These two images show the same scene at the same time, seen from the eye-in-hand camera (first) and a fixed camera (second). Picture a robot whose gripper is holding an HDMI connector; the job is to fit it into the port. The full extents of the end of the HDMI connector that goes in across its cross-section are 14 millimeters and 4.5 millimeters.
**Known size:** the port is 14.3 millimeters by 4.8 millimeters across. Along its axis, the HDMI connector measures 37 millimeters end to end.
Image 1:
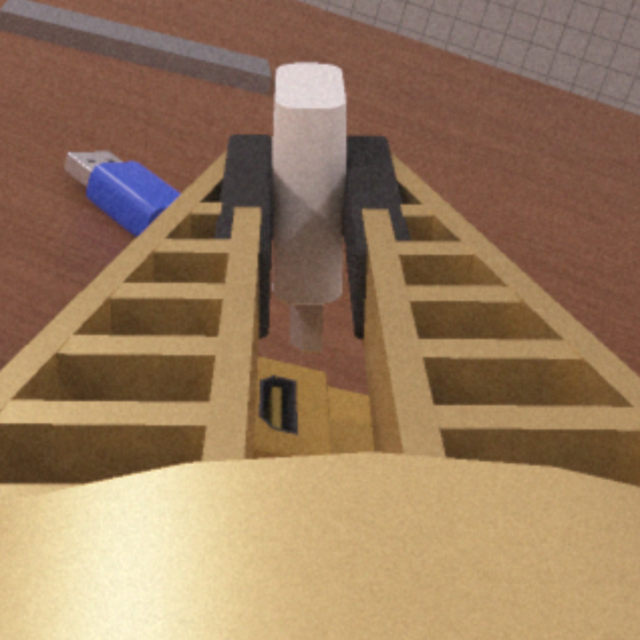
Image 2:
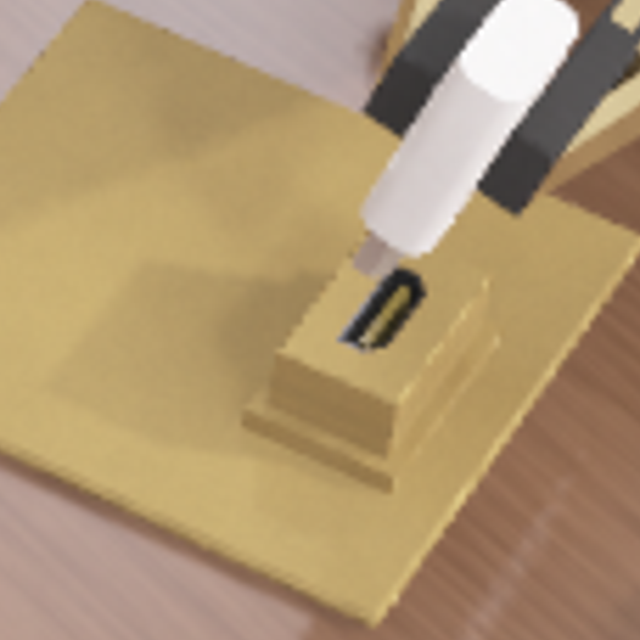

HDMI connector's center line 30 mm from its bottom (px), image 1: (308, 135)
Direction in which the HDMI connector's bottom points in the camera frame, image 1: [-0.01, 0.92, 0.39]
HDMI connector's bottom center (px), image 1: (305, 326)
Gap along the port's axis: 12.4 mm

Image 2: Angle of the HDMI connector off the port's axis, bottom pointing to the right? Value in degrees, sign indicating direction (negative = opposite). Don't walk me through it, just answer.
-15

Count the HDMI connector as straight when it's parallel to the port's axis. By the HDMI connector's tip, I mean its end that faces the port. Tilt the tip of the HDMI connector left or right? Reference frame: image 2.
Right
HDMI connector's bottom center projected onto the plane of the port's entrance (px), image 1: (282, 399)
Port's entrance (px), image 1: (278, 402)
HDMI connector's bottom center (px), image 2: (390, 243)
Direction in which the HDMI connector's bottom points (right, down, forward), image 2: [-0.26, 0.54, 0.80]
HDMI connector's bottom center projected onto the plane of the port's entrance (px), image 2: (376, 315)
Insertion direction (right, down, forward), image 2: [-0.01, 0.62, 0.78]
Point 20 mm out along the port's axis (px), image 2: (409, 194)
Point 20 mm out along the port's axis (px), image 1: (314, 283)
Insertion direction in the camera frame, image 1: [-0.26, 0.91, 0.31]
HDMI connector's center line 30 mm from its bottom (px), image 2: (493, 83)
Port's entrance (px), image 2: (386, 310)
